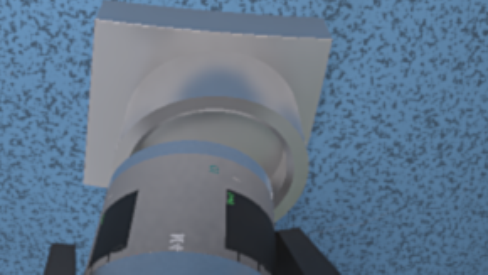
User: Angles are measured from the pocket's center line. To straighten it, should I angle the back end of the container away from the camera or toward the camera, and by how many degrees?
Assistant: Toward the camera, 4.5 degrees
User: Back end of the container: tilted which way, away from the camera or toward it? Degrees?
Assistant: Away from the camera, 4.5°
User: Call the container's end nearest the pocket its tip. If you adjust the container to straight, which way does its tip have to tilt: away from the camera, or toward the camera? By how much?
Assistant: Away from the camera, 4.5 degrees
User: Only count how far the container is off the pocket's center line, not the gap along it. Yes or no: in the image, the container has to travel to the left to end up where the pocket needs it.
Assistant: No
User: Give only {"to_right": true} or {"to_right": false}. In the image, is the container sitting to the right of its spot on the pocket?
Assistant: {"to_right": false}
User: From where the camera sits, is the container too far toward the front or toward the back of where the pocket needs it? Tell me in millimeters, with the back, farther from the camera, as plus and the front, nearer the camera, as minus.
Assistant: -10 mm
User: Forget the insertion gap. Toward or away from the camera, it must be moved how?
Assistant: Away from the camera
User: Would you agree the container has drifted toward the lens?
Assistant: Yes
